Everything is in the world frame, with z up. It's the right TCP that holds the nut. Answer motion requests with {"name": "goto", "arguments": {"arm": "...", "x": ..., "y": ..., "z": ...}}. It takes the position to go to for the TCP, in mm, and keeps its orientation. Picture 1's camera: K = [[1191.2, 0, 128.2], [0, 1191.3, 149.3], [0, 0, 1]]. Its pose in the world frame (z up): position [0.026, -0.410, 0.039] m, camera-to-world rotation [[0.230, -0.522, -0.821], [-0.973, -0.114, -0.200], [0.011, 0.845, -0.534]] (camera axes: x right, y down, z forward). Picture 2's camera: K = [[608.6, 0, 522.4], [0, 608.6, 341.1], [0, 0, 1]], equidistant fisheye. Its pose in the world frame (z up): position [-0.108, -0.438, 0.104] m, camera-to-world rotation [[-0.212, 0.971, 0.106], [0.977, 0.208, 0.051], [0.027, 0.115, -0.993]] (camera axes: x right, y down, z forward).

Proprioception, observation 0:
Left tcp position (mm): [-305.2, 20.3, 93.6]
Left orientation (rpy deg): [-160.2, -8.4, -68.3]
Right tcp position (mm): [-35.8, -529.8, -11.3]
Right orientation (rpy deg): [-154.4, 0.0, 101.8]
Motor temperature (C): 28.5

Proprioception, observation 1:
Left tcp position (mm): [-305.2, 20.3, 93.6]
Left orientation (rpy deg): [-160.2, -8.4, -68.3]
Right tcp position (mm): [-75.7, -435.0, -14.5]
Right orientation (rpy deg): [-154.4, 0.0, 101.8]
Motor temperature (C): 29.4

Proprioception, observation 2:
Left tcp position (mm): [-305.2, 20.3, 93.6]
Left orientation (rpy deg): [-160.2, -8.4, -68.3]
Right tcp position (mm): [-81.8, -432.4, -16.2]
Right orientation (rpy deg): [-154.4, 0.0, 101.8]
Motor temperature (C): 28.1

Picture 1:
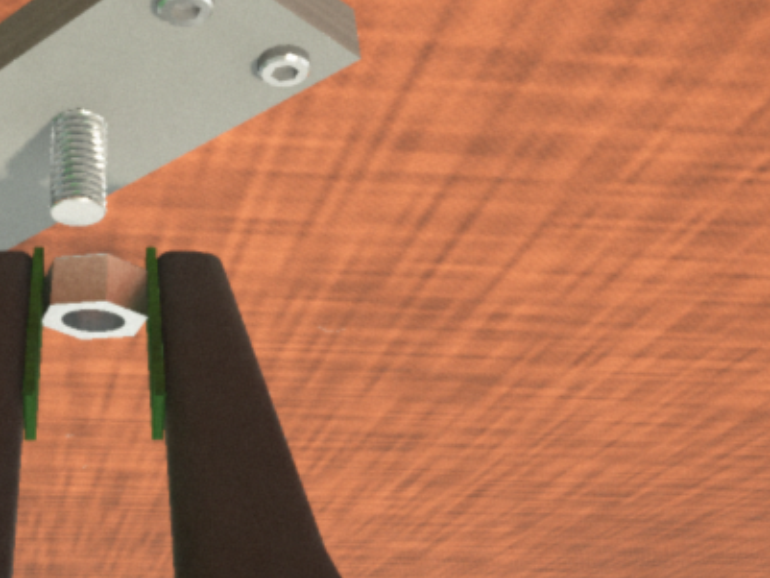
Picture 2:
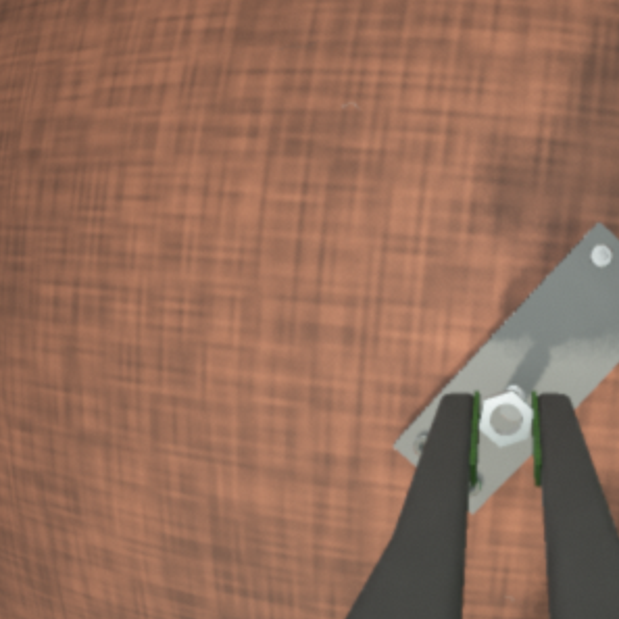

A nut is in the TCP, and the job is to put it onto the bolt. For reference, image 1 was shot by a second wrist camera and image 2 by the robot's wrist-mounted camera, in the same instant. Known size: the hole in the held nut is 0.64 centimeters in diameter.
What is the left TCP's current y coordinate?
20.3 mm
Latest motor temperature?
28.1 C
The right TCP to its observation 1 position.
{"name": "goto", "arguments": {"arm": "right", "x": -75.7, "y": -435.0, "z": -14.5}}
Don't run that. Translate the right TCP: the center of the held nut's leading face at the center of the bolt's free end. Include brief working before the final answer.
Now at [-81.8, -432.4, -16.2]
Move by [-0.2, 1.9, -6.7]
x: -81.8 - 0.2 = -82.0
y: -432.4 + 1.9 = -430.5
z: -16.2 - 6.7 = -22.9
So: {"name": "goto", "arguments": {"arm": "right", "x": -82.0, "y": -430.5, "z": -22.9}}
